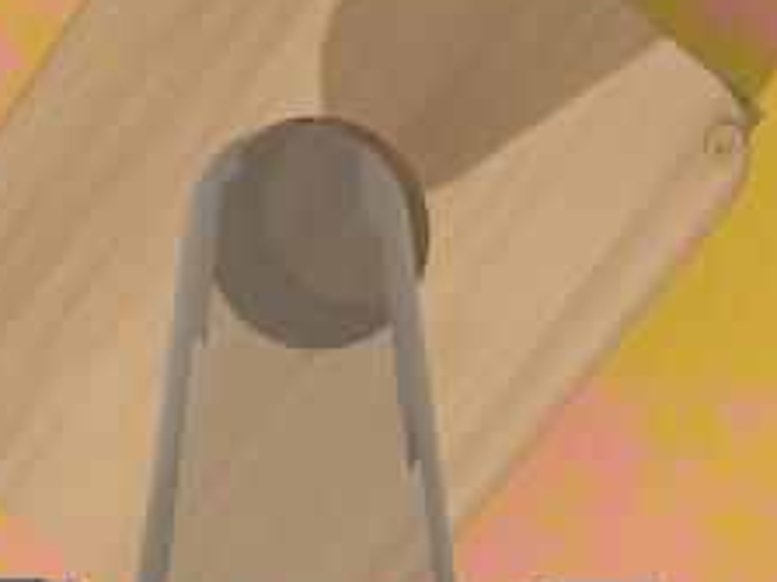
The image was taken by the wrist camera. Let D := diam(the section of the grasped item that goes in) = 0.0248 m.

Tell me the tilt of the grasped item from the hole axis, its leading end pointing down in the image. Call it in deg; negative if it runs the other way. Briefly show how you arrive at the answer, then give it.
Leading end at x=296, y=231
50 mm back along its center line: x=296, y=425
If it were straight, that would be at x=219, y=277
The difference has a component of 150.5 px down in the image
At about 11.32 px/mm, that's 150.5 / 11.32 = 13.3 mm
Its back end leans asin(13.3 / 50) = 15° that way, so its leading end points up in the image
So: -15

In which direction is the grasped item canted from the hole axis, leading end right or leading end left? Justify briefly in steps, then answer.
Leading end at x=296, y=231
50 mm back along its center line: x=296, y=425
If it were straight, that would be at x=219, y=277
The difference has a component of 71.7 px right
At about 11.12 px/mm, that's 71.7 / 11.12 = 6.4 mm
Its back end leans asin(6.4 / 50) = 7° that way, so its leading end points left
So: left

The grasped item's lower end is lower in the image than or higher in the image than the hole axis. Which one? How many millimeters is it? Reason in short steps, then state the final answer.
Leading end at x=296, y=231, hole at x=315, y=235
Gap along the axis ≈ 24.8 mm
Pushed straight in, it lands at x=324, y=214
Its miss has a component of 20.8 px up in the image
Scale that way ≈ 8.4 px/mm
Offset = 20.8 / 8.4 = 2.5 mm
So: higher, 2.5 mm

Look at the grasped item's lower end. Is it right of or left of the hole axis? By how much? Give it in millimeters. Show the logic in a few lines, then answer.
Leading end at x=296, y=231, hole at x=315, y=235
Gap along the axis ≈ 24.8 mm
Pushed straight in, it lands at x=324, y=214
Its miss has a component of 8.7 px right
Scale that way ≈ 8.13 px/mm
Offset = 8.7 / 8.13 = 1.1 mm
So: right, 1.1 mm

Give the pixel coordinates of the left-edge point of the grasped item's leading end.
x=196, y=234

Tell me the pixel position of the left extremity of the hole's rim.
x=203, y=234

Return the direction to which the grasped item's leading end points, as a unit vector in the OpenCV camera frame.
[-0.02, -0.55, 0.83]

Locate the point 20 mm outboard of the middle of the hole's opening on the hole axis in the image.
x=293, y=249

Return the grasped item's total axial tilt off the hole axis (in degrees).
17 deg
